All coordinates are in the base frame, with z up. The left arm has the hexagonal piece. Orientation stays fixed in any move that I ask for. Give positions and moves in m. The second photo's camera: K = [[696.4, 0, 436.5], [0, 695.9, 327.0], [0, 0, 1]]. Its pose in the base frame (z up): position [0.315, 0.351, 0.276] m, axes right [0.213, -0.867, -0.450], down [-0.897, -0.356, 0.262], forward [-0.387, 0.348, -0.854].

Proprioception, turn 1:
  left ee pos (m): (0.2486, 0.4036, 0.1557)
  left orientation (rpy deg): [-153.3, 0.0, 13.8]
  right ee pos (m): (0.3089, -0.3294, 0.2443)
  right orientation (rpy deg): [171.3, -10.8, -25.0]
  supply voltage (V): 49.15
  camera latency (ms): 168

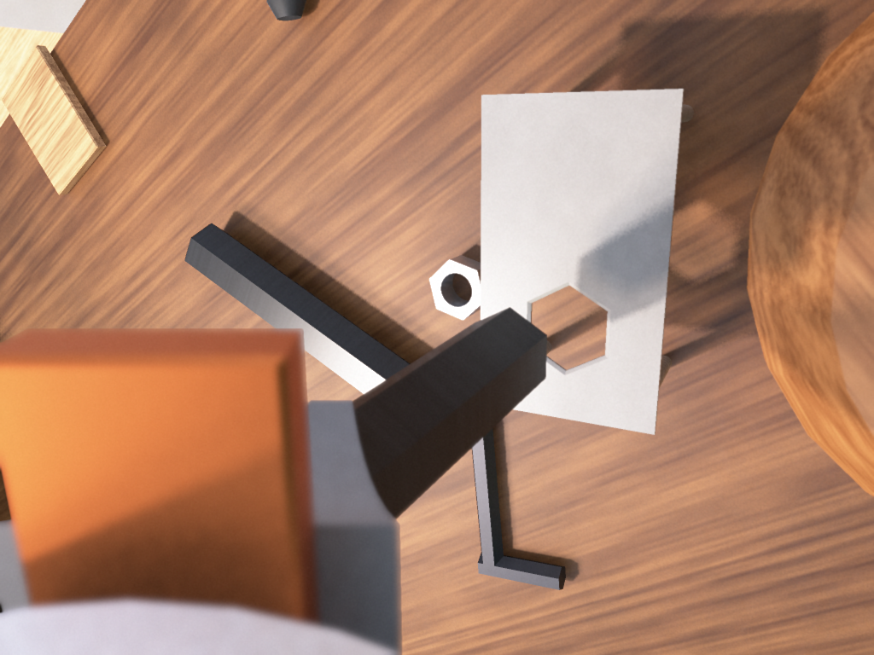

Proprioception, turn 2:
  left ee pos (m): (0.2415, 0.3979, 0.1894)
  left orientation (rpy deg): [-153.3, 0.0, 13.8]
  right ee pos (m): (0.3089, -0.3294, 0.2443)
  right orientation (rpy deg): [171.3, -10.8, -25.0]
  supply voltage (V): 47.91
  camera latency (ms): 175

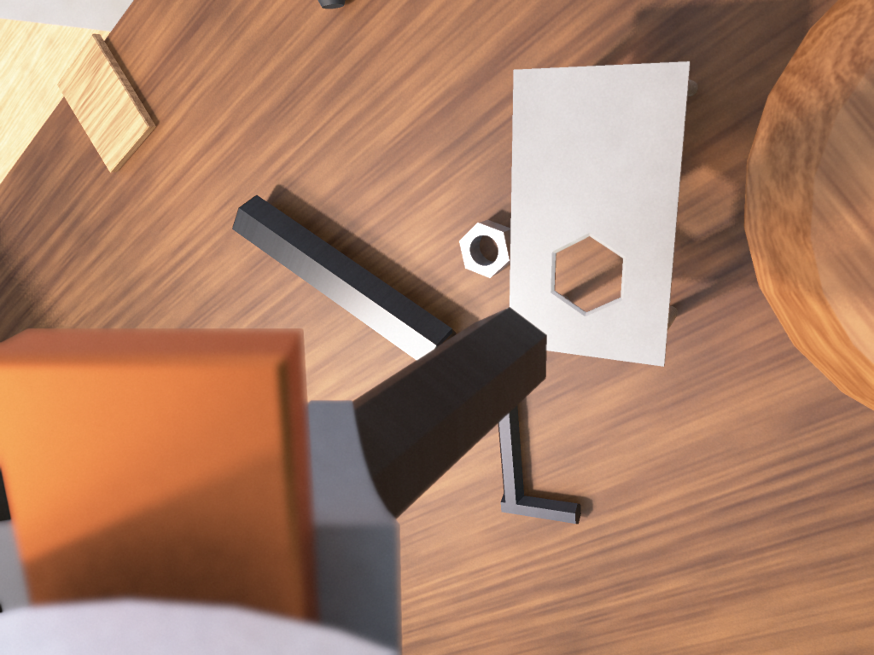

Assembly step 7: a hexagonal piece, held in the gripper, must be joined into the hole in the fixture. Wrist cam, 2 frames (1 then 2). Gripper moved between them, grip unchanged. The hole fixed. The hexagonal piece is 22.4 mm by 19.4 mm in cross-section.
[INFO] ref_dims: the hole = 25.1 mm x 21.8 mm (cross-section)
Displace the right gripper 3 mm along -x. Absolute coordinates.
(0.3059, -0.3294, 0.2443)
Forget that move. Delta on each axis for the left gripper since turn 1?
(-0.0071, -0.0057, 0.0337)
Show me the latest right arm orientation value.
[171.3, -10.8, -25.0]
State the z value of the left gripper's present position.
0.1894
